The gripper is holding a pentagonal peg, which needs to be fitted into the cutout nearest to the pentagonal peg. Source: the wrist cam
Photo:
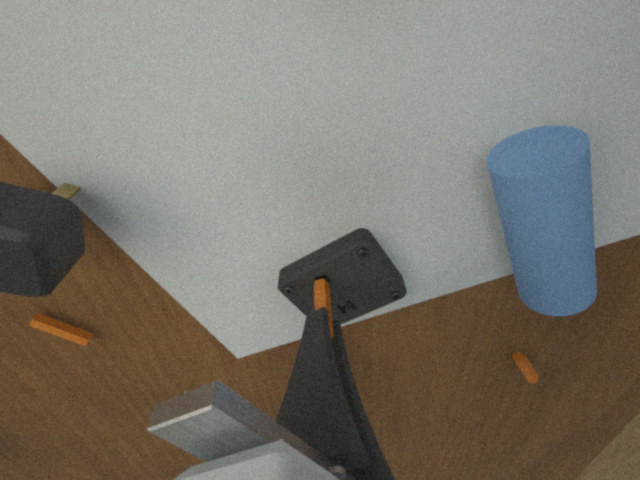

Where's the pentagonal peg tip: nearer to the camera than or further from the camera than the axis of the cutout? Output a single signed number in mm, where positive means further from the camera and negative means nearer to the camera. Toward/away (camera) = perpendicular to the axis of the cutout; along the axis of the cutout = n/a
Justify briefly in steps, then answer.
Leading end at (321, 284), cutout at (322, 281)
Gap along the axis ≈ 1.2 mm
Pushed straight in, it lands at (321, 282)
Its miss has a component of 1.2 px further from the camera
Scale that way ≈ 1.51 px/mm
Offset = 1.2 / 1.51 = 0.8 mm
Final answer: +0.8

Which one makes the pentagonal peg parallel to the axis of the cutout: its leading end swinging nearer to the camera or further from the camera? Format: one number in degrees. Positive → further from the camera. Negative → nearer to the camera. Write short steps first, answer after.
Leading end at (321, 284)
10 mm back along its center line: (321, 300)
If it were straight, that would be at (321, 299)
The difference has a component of 0.6 px further from the camera
At about 1.52 px/mm, that's 0.6 / 1.52 = 0.4 mm
Its tail end leans asin(0.4 / 10) = 2° that way, so its leading end points nearer to the camera
Final answer: +2

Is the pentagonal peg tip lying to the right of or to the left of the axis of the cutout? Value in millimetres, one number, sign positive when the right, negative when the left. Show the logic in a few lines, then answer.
Leading end at (321, 284), cutout at (322, 281)
Gap along the axis ≈ 1.2 mm
Pushed straight in, it lands at (321, 282)
Its miss has a component of 1.4 px to the left
Scale that way ≈ 2.09 px/mm
Offset = 1.4 / 2.09 = 0.7 mm
Final answer: -0.7

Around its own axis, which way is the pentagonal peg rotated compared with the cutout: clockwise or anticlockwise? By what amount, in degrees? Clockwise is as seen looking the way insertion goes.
Clockwise, 2°
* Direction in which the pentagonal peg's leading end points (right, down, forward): [-0.04, -0.63, 0.78]
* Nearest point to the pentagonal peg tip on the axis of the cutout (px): (322, 282)
